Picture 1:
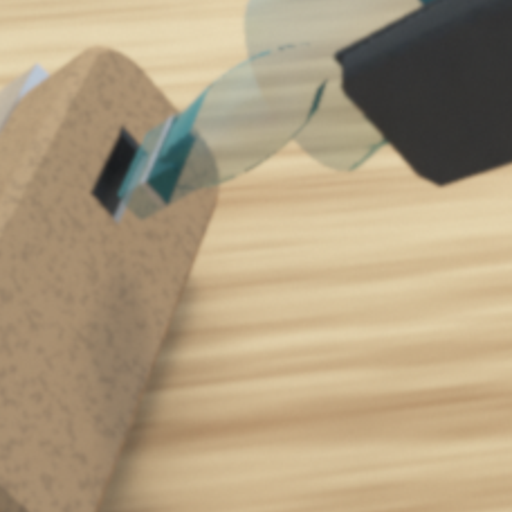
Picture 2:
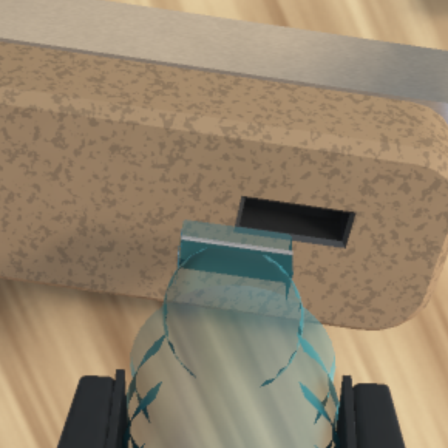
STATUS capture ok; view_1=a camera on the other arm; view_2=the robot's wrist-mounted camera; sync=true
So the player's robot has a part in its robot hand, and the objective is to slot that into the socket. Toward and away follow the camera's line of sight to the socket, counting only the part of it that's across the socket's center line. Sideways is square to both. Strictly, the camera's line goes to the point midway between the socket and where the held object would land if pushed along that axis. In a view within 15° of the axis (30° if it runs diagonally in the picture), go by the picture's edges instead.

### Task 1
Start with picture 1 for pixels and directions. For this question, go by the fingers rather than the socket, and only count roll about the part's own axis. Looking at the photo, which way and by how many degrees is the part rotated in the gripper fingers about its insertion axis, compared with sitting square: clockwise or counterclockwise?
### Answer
clockwise, 9°

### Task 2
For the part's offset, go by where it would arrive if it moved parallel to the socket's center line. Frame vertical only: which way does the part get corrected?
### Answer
Toward the top

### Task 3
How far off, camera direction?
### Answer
8 mm too close to the camera.
